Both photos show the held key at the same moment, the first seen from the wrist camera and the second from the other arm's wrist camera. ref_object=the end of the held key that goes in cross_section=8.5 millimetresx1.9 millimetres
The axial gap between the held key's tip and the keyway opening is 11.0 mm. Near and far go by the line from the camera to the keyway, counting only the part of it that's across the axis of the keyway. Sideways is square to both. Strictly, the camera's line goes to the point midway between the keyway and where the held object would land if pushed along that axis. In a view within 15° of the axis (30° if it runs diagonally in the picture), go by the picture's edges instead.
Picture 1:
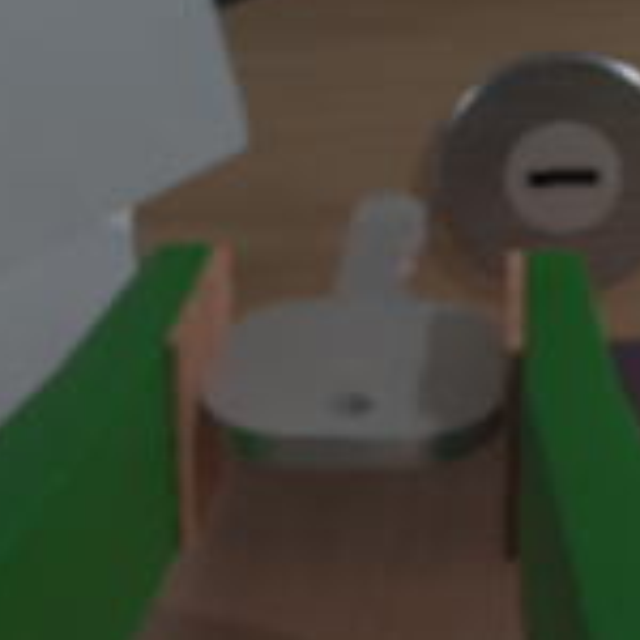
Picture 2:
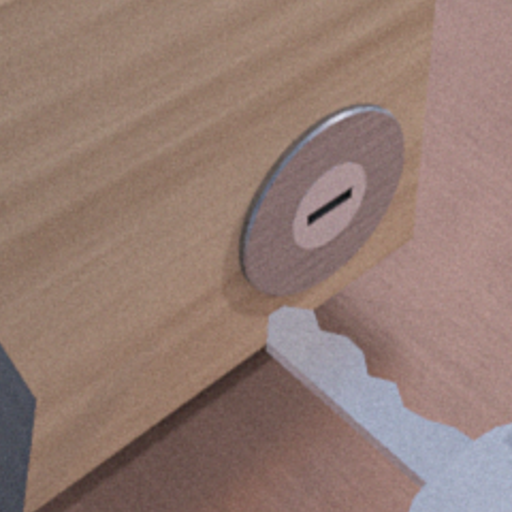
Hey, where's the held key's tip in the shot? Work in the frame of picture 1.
[395, 201]

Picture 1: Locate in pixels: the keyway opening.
[563, 177]

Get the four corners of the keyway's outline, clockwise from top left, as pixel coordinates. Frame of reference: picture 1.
[527, 170], [598, 167], [599, 184], [527, 187]

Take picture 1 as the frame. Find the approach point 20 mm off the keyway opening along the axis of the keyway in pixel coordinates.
[567, 238]

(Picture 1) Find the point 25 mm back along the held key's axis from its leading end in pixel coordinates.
[377, 291]

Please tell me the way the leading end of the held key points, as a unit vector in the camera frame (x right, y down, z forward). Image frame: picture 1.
[0.02, -0.30, 0.95]

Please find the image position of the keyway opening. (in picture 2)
[330, 206]

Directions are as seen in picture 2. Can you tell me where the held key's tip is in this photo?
[276, 315]

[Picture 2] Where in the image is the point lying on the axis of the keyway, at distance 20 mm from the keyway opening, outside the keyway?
[432, 283]

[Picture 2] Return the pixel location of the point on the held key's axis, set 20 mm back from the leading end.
[388, 412]

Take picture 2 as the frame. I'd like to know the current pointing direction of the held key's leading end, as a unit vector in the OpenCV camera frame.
[-0.70, -0.53, 0.49]

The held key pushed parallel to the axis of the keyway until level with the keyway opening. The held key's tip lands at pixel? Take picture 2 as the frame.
[221, 268]

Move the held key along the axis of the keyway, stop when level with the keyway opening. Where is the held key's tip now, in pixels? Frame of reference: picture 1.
[402, 170]

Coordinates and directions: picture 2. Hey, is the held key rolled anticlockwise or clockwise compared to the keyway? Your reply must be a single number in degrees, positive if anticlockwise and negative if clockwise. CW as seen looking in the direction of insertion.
-4

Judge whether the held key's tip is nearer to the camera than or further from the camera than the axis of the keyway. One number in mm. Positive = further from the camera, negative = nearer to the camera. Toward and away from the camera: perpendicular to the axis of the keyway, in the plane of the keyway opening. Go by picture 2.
-11.9

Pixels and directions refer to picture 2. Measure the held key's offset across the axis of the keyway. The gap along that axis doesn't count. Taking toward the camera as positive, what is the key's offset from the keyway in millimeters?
11.9 mm
